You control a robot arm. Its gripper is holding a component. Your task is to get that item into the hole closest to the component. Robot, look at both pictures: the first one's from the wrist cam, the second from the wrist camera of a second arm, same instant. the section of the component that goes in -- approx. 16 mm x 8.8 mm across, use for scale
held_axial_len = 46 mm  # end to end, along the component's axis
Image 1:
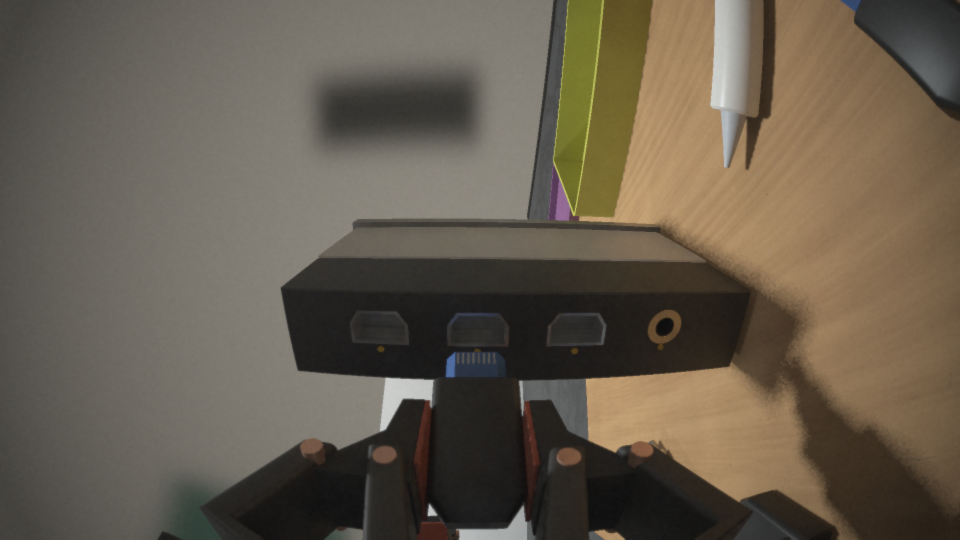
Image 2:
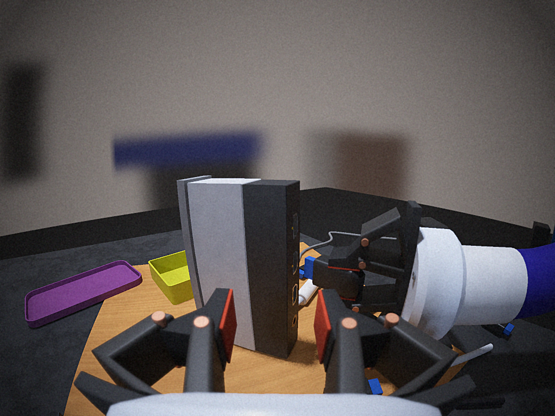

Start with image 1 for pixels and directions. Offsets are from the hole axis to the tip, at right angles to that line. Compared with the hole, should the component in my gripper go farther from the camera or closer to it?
It should go closer to the camera.
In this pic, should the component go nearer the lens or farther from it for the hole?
Nearer
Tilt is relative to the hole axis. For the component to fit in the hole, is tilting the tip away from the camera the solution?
Yes
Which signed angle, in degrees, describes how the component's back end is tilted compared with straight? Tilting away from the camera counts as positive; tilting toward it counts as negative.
+22.4°
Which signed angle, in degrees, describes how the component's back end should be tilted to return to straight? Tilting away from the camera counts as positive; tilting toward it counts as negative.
-22.4°
